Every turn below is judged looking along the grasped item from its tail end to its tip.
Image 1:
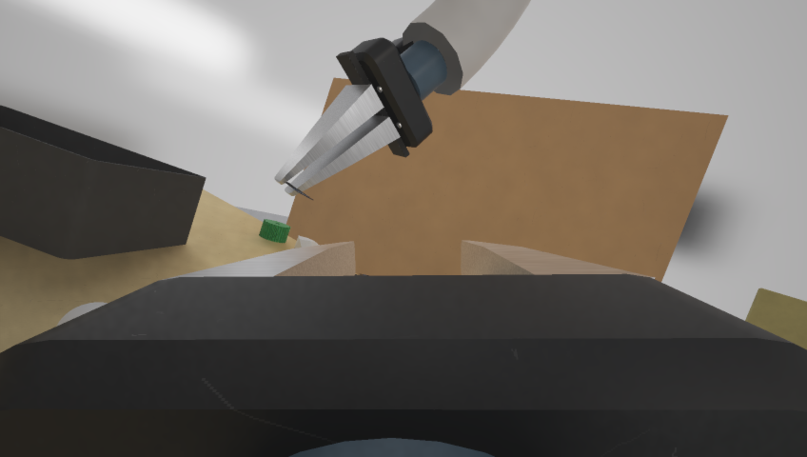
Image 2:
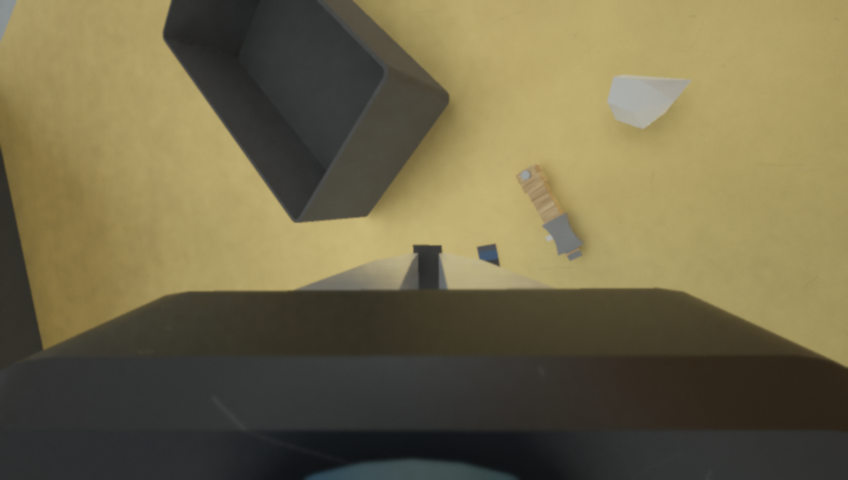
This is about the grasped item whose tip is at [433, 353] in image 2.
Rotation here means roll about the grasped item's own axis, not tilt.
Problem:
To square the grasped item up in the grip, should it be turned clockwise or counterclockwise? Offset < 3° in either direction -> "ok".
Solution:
counterclockwise

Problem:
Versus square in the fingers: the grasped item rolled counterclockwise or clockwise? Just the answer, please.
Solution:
clockwise
